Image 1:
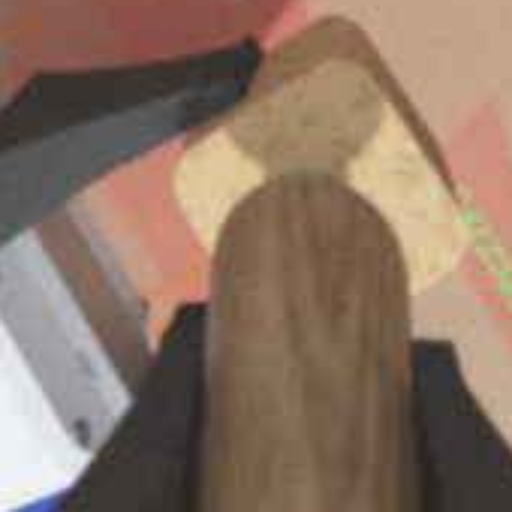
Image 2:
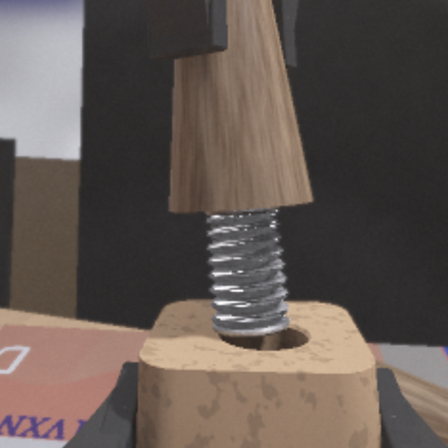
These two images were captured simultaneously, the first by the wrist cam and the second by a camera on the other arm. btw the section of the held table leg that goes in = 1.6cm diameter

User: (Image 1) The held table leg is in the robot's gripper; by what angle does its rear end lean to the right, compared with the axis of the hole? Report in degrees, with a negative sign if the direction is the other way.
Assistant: 0
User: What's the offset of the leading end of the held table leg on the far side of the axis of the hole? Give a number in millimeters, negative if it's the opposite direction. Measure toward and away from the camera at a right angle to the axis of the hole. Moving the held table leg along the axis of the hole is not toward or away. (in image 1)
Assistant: -3
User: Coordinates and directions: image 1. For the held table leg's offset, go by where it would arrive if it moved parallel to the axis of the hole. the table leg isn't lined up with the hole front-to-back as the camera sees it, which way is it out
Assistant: forward, toward the camera
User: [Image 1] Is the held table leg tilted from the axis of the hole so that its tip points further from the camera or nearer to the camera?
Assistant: further
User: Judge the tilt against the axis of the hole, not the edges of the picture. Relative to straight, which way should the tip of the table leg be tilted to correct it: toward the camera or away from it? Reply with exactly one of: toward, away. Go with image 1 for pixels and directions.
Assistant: toward
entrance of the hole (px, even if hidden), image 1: x=310, y=226
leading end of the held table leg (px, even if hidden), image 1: x=308, y=212
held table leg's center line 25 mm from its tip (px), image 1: x=308, y=289
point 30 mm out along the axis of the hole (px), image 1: x=311, y=344
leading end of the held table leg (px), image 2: x=251, y=327
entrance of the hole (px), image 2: x=264, y=334
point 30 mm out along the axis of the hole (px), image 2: x=259, y=171
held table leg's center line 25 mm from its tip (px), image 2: x=239, y=192
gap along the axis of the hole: 1 mm
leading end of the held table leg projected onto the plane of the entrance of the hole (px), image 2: x=251, y=331
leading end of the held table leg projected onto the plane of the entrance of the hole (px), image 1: x=308, y=210
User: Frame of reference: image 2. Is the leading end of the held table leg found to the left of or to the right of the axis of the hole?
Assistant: left
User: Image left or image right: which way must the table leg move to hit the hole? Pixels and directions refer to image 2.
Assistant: Image right
